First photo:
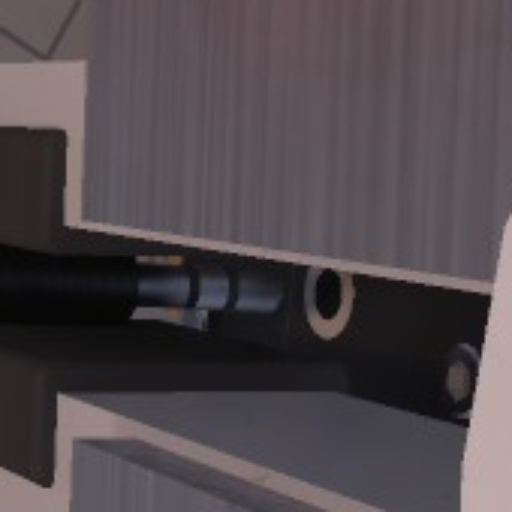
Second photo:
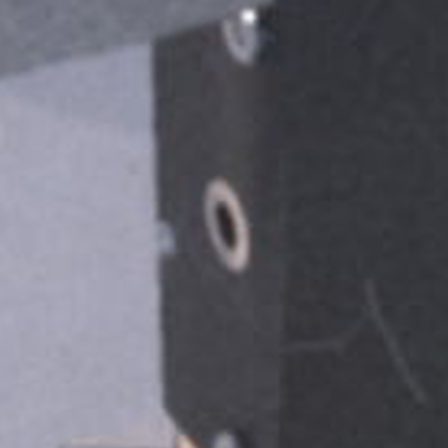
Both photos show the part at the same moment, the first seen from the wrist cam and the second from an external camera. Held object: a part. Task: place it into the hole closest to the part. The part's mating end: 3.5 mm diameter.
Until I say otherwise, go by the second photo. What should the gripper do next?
It's lined up and straight, so guide it straight in.
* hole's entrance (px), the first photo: x=328, y=293
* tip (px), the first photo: x=275, y=291
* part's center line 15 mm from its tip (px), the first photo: x=107, y=283
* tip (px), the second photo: x=169, y=239
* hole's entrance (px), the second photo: x=226, y=225
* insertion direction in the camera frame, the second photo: [0.93, -0.19, 0.32]
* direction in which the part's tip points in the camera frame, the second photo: [0.93, -0.19, 0.32]
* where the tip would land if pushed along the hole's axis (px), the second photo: x=226, y=225
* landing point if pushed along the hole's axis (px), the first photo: x=328, y=293
